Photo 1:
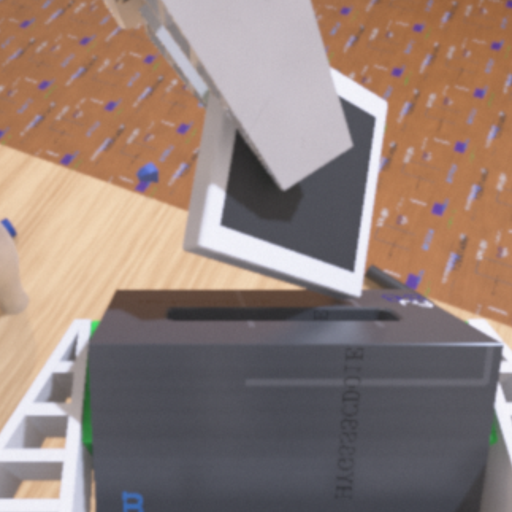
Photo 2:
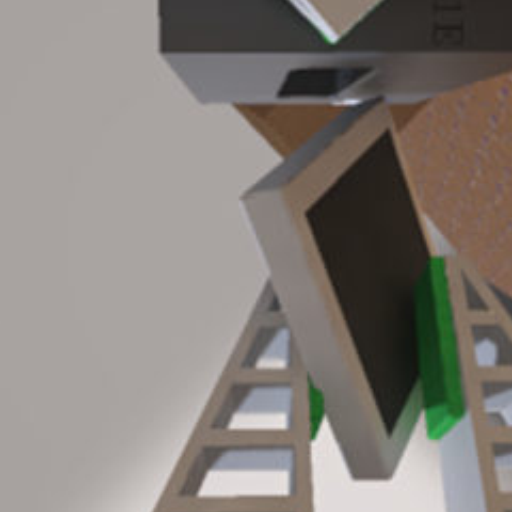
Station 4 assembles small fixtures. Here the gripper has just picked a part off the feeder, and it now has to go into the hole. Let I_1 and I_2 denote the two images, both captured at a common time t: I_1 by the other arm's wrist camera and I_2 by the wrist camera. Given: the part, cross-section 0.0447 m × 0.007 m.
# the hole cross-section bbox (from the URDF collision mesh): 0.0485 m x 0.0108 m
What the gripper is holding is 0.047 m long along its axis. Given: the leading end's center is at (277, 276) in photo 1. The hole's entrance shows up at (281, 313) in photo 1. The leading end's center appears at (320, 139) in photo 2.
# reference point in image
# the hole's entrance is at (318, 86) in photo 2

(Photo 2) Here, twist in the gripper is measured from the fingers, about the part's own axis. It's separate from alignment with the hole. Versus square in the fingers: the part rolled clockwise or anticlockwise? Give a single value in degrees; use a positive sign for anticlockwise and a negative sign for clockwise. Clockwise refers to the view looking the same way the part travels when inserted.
29
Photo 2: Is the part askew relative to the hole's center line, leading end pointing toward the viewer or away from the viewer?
toward
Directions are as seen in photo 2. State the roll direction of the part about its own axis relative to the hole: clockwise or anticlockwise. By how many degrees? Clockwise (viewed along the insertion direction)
31° anticlockwise
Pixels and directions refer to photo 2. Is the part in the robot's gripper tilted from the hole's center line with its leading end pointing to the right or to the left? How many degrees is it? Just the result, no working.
20° left
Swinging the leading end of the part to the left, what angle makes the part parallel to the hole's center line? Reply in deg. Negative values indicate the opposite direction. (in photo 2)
-20
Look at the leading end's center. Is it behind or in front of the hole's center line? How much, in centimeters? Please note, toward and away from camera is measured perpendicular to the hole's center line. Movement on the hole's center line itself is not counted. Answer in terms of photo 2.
0.11 cm in front
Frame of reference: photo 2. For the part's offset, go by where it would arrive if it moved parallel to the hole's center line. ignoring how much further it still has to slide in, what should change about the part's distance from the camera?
make it farther
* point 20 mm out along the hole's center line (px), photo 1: (285, 218)
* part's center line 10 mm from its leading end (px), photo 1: (284, 230)
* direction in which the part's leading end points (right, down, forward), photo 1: [-0.17, 0.98, -0.12]
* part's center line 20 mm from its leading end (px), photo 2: (362, 255)
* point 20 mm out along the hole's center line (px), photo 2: (318, 217)
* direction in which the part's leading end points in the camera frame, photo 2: [-0.36, -0.89, -0.29]
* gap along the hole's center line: 0.80 cm
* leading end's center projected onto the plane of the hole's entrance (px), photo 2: (321, 85)
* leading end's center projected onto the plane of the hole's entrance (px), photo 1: (275, 313)
